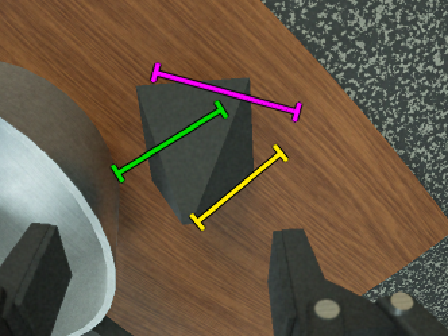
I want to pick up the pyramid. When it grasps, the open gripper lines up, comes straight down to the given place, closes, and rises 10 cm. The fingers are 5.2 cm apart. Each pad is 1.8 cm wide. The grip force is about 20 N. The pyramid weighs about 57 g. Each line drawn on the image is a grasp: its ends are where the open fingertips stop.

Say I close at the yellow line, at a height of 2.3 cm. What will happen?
It slips out as the fingers close.
